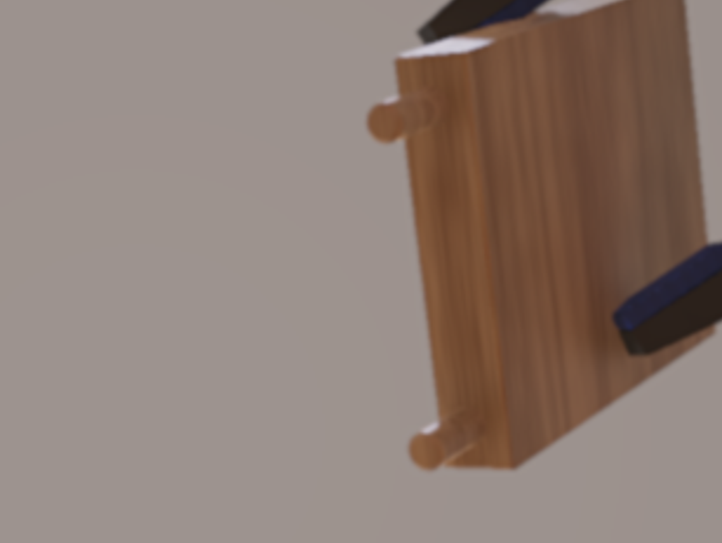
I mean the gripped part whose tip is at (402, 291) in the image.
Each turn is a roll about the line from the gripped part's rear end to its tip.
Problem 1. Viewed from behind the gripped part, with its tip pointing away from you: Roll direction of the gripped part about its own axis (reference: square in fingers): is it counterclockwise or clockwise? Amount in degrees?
Counterclockwise, 26 degrees
